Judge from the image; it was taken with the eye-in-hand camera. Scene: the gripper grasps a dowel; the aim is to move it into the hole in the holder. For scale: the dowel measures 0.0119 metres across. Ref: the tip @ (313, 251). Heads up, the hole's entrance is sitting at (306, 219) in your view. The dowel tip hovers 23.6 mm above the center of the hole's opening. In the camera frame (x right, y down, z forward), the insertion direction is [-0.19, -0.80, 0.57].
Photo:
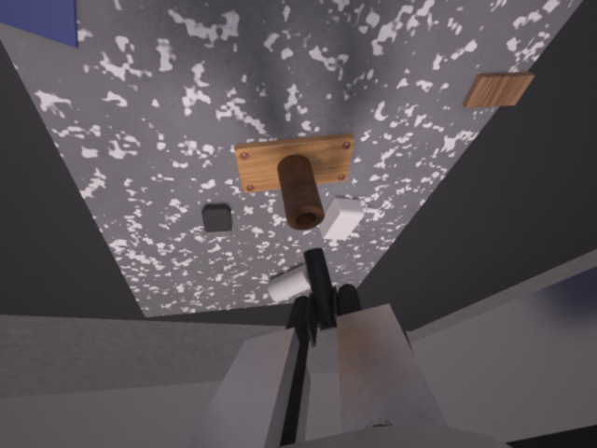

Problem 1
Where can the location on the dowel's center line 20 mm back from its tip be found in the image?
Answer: (321, 285)
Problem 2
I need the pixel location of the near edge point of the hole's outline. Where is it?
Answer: (304, 213)
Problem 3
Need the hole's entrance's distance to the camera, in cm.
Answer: 18.7 cm
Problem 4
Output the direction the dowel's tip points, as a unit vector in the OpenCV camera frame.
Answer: [-0.22, -0.90, 0.38]
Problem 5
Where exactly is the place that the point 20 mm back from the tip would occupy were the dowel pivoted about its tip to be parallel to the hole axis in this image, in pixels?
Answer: (320, 283)
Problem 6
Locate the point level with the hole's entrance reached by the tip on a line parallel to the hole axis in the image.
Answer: (305, 219)
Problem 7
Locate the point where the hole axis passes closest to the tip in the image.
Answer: (313, 251)
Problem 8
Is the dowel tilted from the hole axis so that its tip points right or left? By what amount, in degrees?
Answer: 0°
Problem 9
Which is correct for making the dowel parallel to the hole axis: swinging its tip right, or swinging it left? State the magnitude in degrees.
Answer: 0°
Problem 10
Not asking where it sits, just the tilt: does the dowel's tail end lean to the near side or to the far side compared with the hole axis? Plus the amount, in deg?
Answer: Far side, 12°
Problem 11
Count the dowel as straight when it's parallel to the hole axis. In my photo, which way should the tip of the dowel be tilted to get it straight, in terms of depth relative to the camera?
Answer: Away from the camera
